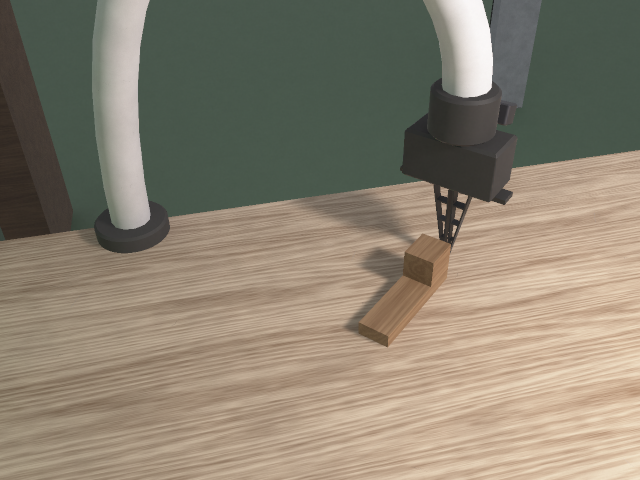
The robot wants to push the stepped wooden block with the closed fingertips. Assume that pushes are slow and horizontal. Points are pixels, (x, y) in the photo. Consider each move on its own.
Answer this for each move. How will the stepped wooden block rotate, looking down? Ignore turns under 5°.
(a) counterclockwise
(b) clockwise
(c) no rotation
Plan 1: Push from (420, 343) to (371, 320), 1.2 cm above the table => b
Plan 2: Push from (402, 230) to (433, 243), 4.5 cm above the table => b
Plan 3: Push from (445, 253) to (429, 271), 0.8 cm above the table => c
